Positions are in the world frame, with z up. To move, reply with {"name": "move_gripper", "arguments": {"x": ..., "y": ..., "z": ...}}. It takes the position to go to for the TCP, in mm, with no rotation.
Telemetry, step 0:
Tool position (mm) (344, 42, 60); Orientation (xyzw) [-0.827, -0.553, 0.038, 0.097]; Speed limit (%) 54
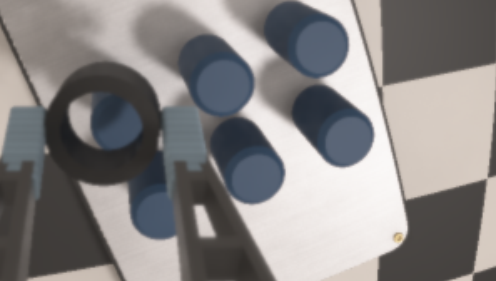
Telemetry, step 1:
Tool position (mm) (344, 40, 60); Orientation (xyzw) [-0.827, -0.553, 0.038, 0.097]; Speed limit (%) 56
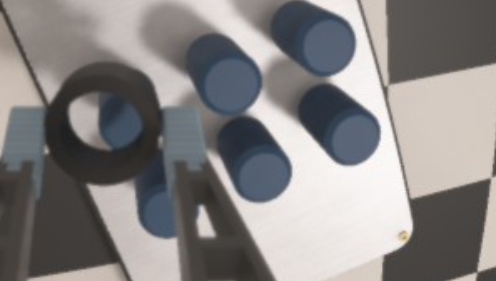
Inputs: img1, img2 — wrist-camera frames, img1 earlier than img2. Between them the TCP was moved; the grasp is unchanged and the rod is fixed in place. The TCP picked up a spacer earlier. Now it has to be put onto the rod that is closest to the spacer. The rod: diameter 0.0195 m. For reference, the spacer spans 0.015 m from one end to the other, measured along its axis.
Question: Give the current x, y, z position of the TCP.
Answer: (344, 40, 60)

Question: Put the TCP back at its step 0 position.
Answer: {"name": "move_gripper", "arguments": {"x": 344, "y": 42, "z": 60}}
